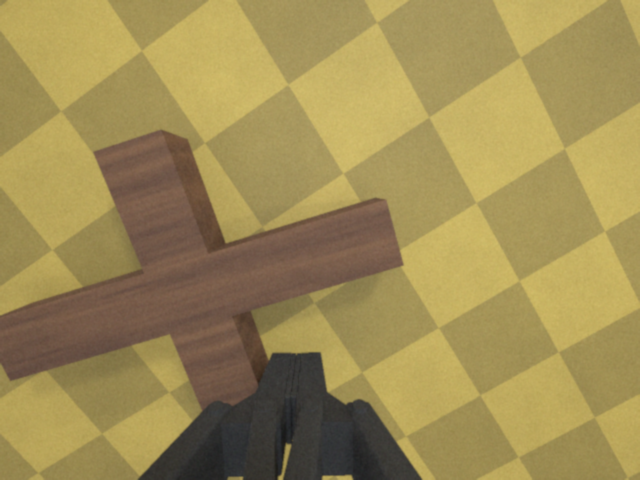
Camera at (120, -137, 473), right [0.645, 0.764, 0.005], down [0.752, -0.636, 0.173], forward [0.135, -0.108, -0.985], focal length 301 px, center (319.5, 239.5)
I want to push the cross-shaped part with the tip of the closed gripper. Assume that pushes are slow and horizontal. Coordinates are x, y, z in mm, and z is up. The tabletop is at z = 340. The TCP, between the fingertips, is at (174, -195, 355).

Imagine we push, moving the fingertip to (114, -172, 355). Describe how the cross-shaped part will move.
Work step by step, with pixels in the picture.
The push goes from (296, 372) to (241, 232).
In the picture, it goes mostly up.
The center of mass is at (199, 285). Projected to the push's height, it's at (195, 289).
The push's line passes right of the center of mass.
Pushing up, right of the center of mass, turns it counterclockwise.
Answer: It slides, and turns counterclockwise by about 25° (seen from above).

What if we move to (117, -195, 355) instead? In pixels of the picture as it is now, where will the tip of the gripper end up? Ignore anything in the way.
(204, 274)

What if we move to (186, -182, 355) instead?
(337, 374)

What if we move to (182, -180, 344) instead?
(333, 350)

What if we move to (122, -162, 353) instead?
(274, 233)
